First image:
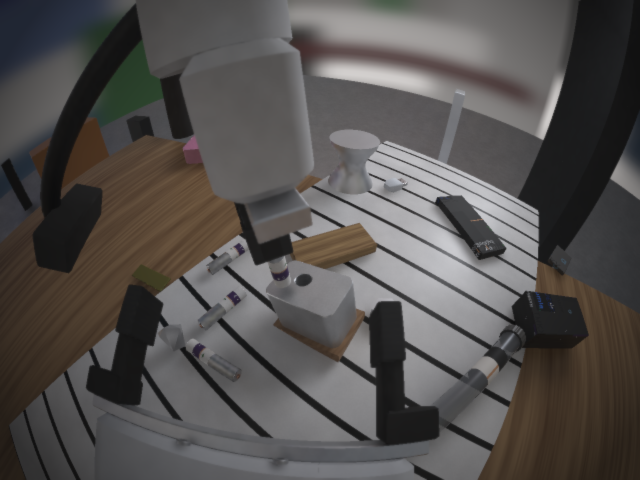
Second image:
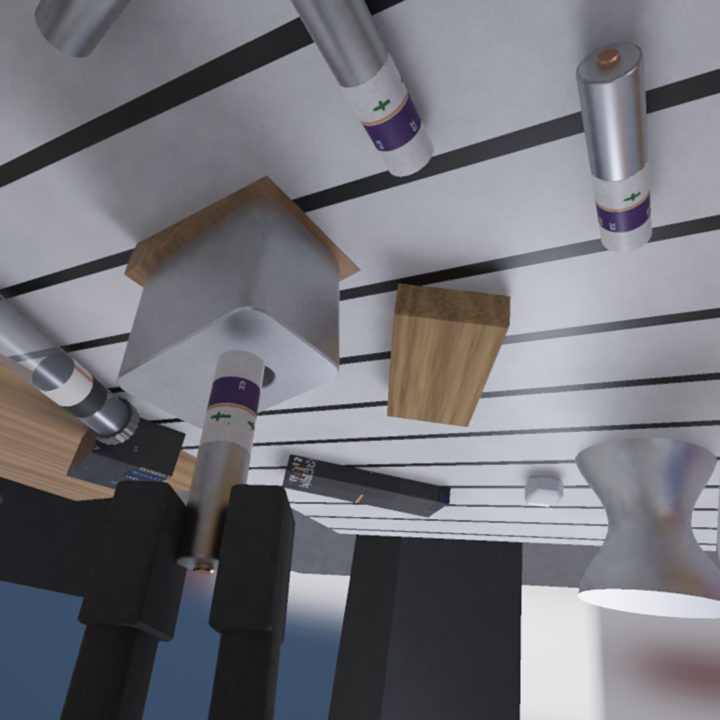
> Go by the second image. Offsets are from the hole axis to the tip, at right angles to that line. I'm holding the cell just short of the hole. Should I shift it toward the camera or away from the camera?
I should shift it away from the camera.

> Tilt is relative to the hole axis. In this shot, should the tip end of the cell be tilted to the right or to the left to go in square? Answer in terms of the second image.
It should be tilted to the left.

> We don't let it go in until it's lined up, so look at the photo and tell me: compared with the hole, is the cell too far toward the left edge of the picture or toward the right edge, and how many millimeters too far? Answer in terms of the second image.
Toward the left edge, 3 mm

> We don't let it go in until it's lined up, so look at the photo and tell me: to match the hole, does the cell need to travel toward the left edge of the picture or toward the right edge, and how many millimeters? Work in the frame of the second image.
Toward the right edge, 3 mm

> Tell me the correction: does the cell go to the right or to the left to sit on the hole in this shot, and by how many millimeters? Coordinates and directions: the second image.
To the right, 3 millimeters

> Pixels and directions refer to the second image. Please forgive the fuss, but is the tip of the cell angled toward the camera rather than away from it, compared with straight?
Yes

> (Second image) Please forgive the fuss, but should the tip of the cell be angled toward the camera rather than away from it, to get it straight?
No

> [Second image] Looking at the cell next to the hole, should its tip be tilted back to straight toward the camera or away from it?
Its tip should be tilted back away from the camera.
